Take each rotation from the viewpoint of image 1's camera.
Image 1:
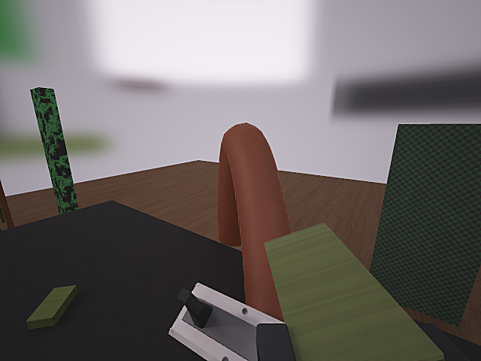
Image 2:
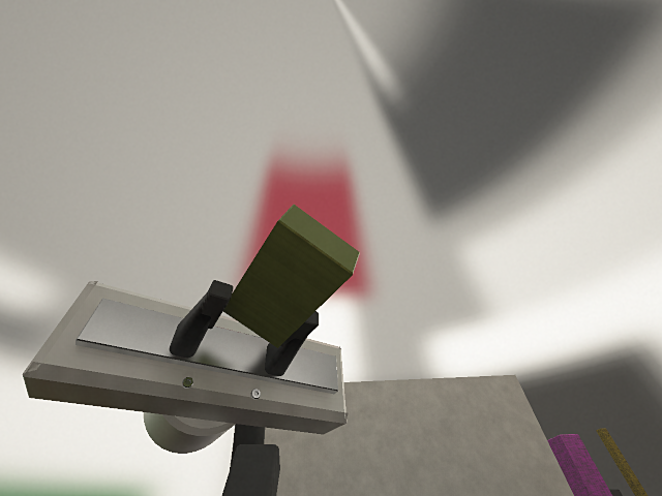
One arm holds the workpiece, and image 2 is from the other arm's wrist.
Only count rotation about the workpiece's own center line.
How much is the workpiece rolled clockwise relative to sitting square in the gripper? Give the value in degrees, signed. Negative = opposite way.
-21
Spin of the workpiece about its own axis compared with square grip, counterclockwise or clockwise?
counterclockwise
